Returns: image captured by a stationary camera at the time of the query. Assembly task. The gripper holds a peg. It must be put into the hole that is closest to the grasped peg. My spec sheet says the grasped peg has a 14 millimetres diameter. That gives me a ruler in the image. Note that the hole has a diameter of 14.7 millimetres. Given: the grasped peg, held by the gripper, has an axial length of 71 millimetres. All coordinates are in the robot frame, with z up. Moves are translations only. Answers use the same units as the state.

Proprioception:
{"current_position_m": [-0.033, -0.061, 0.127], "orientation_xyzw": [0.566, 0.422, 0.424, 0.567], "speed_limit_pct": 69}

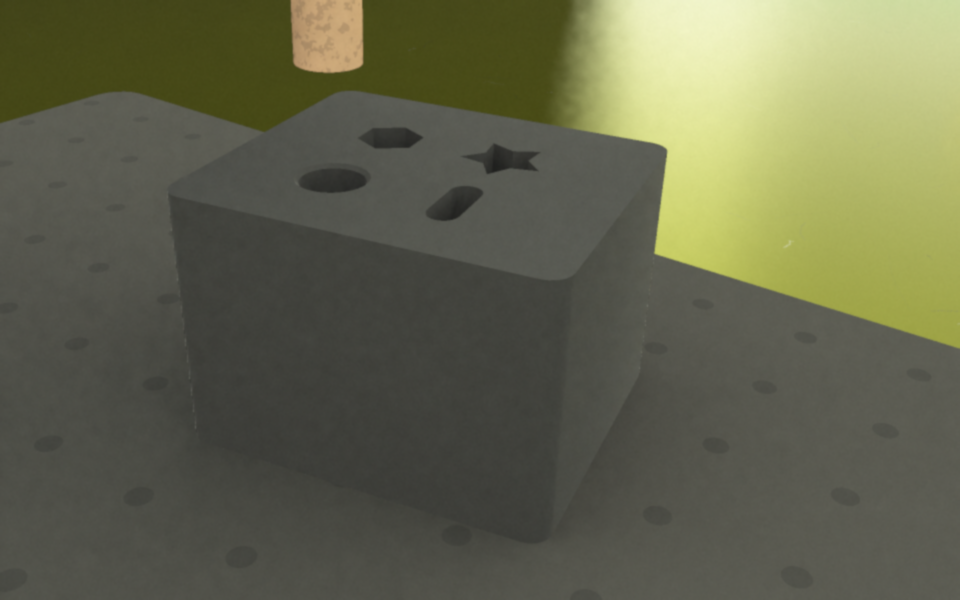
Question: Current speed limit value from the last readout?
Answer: 69%
